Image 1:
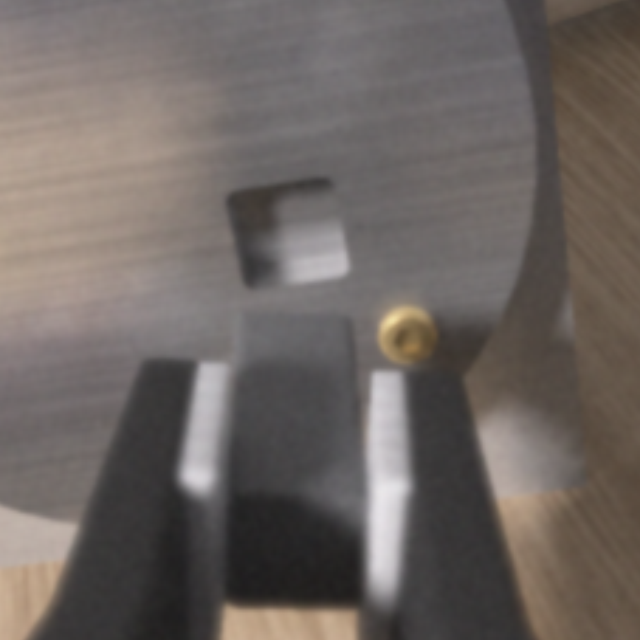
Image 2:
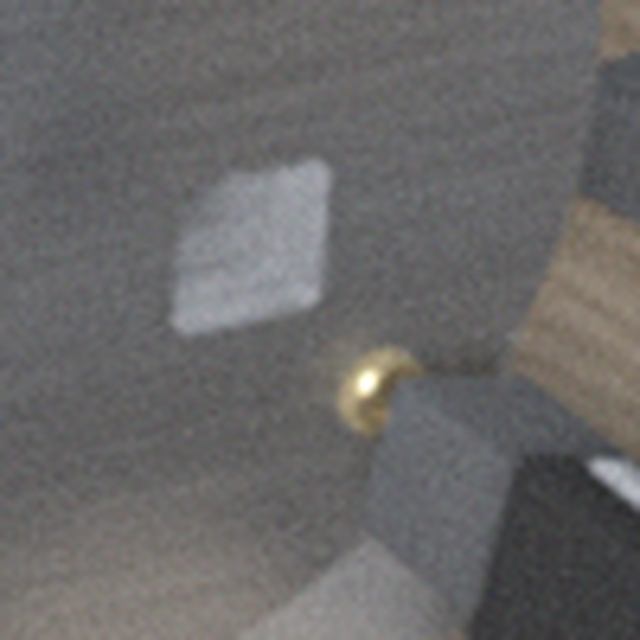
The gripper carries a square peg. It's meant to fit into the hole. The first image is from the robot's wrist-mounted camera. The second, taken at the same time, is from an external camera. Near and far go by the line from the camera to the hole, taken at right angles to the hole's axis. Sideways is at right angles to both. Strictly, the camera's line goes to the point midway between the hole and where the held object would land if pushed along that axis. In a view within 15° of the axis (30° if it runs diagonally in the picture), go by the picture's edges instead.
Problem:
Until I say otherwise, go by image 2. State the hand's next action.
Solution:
Turn the square peg 12 degrees counterclockwise, as seen from its rear end. Move the square peg 2.1 mm up in the image and 2.3 mm toward the camera. Then push it straight in.
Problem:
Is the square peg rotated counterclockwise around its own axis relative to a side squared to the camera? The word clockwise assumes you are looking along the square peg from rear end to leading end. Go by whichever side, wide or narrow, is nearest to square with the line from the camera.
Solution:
Yes
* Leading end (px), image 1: (292, 365)
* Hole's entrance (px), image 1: (287, 234)
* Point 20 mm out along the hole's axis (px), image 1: (283, 329)
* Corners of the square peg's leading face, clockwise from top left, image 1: (235, 310), (353, 314), (347, 416), (232, 413)
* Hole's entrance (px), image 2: (251, 248)
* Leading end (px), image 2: (446, 453)
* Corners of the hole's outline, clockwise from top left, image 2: (181, 188), (330, 157), (320, 306), (172, 338)
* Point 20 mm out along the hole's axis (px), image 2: (440, 402)
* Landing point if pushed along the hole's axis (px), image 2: (251, 291)
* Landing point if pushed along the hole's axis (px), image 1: (295, 263)
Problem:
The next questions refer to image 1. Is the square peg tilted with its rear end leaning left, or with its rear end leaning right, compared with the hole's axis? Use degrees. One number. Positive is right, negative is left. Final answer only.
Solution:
1
